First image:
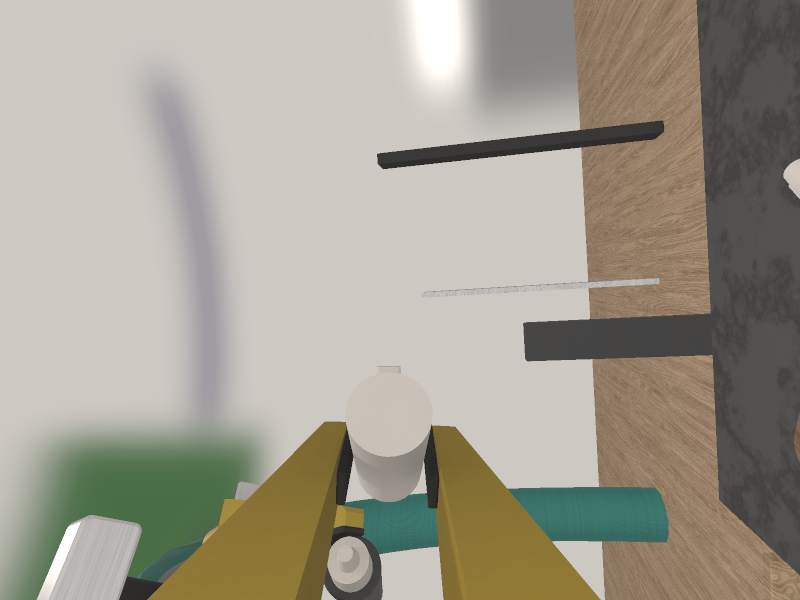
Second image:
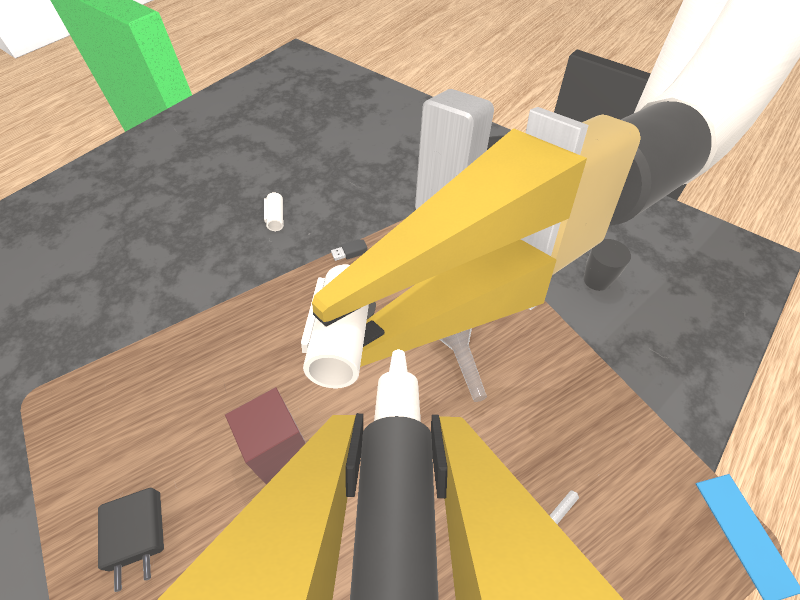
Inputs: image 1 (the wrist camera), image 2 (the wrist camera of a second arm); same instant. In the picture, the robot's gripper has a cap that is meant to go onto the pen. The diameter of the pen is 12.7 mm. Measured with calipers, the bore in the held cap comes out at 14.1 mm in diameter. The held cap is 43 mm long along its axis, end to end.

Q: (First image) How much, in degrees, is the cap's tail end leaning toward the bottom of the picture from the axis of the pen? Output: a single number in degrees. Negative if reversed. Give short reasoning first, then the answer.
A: Leading end at x=389, y=468
30 mm back along its center line: x=389, y=433
If it were straight, that would be at x=390, y=428
The difference has a component of 4.7 px toward the bottom of the picture
At about 4.28 px/mm, that's 4.7 / 4.28 = 1.1 mm
Its tail end leans asin(1.1 / 30) = 2° that way, so its leading end points toward the top of the picture
Answer: +2
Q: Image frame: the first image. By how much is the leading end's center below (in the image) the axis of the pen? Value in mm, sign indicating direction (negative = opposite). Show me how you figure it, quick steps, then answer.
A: Leading end at x=389, y=468, pen at x=345, y=553
Gap along the axis ≈ 0.6 mm
Pushed straight on, it lands at x=389, y=469
Its miss has a component of 84.5 px toward the top of the picture
Scale that way ≈ 4.01 px/mm
Offset = 84.5 / 4.01 = 21.1 mm
Answer: -21.1
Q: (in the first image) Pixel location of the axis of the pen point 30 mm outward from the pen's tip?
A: x=335, y=530
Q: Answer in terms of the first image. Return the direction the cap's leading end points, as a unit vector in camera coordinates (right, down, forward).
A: [-0.02, 0.56, 0.83]
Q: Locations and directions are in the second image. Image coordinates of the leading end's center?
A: x=331, y=372
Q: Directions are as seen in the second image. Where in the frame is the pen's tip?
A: x=398, y=353
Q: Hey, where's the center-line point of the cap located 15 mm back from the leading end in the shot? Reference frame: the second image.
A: x=337, y=337
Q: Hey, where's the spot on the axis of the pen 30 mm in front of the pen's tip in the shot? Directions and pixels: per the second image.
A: x=399, y=287
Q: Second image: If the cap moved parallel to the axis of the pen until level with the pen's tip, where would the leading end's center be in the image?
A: x=330, y=373
